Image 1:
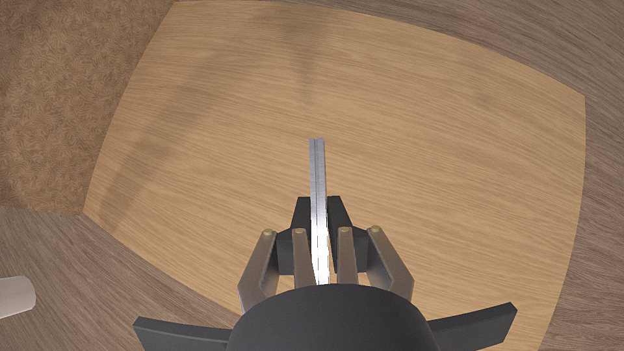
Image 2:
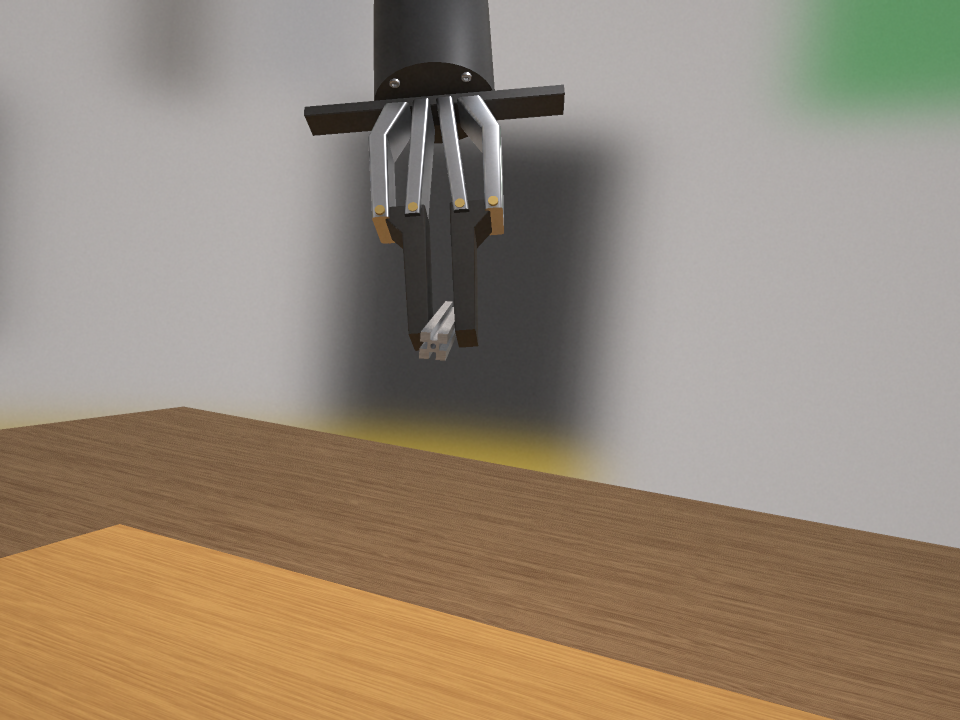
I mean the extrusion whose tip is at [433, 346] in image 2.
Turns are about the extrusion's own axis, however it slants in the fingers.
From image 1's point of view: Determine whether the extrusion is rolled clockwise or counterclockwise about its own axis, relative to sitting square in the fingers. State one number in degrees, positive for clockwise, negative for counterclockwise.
-10
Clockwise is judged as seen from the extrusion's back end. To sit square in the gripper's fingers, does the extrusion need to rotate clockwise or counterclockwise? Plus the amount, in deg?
10 deg clockwise
